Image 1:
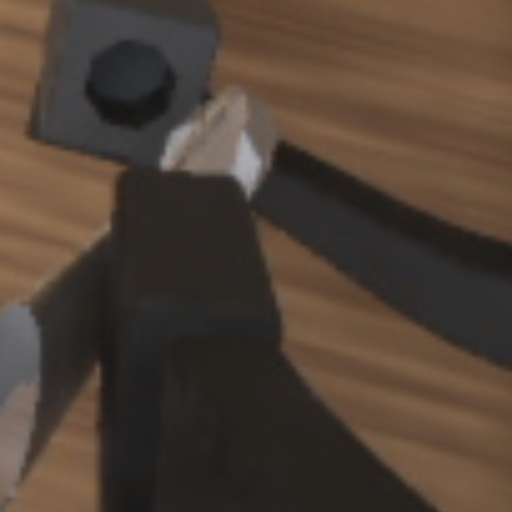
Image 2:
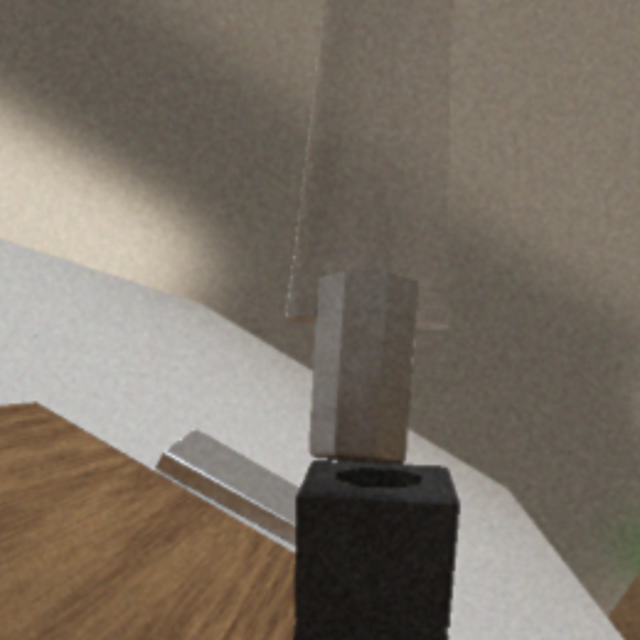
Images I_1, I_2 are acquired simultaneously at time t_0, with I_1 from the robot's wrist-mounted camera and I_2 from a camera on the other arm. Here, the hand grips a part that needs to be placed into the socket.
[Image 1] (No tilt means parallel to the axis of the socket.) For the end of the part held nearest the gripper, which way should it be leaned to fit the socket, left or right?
right
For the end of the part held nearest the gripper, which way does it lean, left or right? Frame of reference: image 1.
left
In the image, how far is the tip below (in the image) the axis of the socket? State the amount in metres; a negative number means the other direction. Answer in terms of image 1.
0.004
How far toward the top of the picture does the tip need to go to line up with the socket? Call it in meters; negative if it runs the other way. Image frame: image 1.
0.004
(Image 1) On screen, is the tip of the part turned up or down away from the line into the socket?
down
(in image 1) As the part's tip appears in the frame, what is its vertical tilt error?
Tip tilted down
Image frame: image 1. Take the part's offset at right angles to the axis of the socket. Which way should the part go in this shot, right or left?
It should go left.
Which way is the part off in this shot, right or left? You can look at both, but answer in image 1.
It's off to the right.
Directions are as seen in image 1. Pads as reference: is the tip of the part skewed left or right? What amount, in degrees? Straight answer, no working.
Right, 14°
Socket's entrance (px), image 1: (130, 84)
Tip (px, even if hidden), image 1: (234, 136)
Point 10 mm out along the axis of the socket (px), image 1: (135, 110)
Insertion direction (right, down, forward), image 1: [0.02, -0.14, 0.99]
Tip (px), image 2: (357, 459)
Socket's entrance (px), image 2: (379, 477)
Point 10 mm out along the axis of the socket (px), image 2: (384, 370)
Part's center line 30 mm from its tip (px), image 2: (382, 82)
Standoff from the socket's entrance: 0.004 m
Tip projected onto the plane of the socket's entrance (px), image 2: (356, 503)
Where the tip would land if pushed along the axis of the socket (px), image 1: (230, 126)
